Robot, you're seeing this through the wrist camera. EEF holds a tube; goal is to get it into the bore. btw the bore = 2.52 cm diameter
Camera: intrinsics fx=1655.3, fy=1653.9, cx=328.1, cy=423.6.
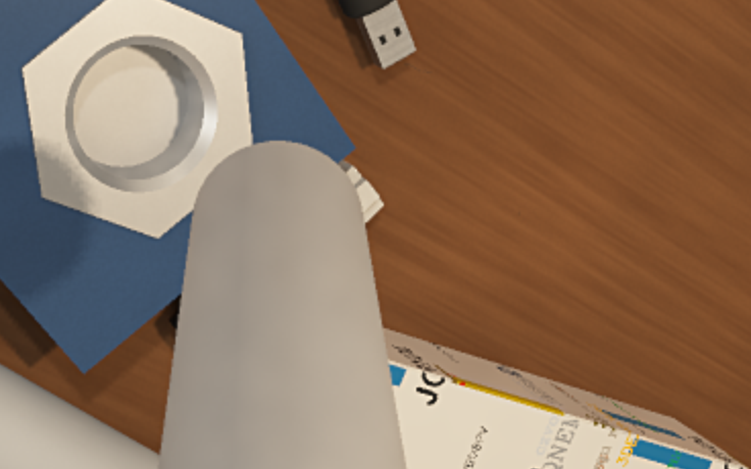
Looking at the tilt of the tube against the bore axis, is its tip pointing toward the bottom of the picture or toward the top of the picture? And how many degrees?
up, 2 degrees

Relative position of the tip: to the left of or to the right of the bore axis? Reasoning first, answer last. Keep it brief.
Tip at (278, 224), bore at (142, 115)
Gap along the axis ≈ 79.1 mm
Pushed straight in, it lands at (129, 112)
Its miss has a component of 12.7 px to the left
Scale that way ≈ 5.27 px/mm
Offset = 12.7 / 5.27 = 2.4 mm
=> left

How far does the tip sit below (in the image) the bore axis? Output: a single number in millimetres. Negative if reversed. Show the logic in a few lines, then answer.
Tip at (278, 224), bore at (142, 115)
Gap along the axis ≈ 79.1 mm
Pushed straight in, it lands at (129, 112)
Its miss has a component of 3.6 px toward the top of the picture
Scale that way ≈ 5.39 px/mm
Offset = 3.6 / 5.39 = 0.7 mm
=> -0.7

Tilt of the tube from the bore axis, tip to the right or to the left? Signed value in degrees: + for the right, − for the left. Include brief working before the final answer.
Tip at (278, 224)
50 mm back along its center line: (280, 359)
If it were straight, that would be at (425, 335)
The difference has a component of 136.0 px to the left
At about 8.0 px/mm, that's 136.0 / 8.0 = 17.0 mm
Its tail end leans asin(17.0 / 50) = 20° that way, so its tip points to the right
=> 20

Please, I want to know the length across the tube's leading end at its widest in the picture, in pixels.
171 px

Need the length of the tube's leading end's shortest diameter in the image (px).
163 px

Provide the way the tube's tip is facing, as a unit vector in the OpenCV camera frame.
[-0.03, -0.42, 0.91]

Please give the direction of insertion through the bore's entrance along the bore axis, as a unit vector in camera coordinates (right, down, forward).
[-0.37, -0.36, 0.85]

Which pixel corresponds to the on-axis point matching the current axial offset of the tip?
(293, 227)
